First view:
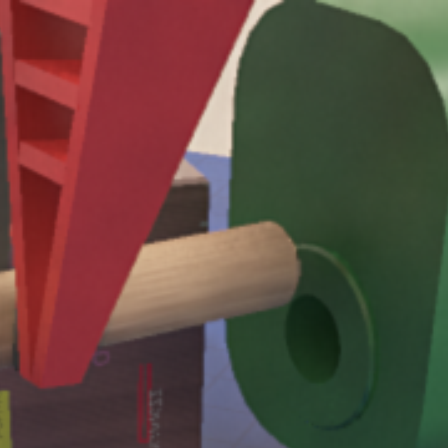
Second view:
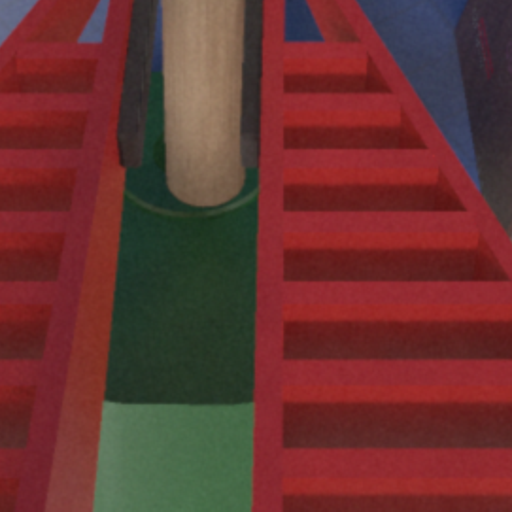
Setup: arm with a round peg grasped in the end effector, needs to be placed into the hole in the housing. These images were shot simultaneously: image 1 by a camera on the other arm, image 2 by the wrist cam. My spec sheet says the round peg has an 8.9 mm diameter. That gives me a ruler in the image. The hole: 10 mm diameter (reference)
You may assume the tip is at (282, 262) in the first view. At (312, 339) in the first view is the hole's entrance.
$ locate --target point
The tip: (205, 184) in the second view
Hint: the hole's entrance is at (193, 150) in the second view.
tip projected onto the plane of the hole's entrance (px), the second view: (206, 205)

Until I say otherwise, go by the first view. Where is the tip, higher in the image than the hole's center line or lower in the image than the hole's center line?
higher

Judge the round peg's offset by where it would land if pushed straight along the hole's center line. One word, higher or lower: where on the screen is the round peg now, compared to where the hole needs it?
higher
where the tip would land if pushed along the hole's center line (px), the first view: (306, 257)
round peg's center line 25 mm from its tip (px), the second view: (204, 16)
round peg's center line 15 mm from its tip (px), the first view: (166, 286)
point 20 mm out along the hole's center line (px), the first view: (163, 377)

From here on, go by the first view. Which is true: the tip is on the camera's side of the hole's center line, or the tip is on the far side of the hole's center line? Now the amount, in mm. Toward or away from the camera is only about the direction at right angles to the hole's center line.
camera's side, 2.1 mm
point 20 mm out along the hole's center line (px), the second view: (190, 23)

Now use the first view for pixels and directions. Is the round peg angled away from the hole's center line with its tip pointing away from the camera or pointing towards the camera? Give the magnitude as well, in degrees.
0 degrees
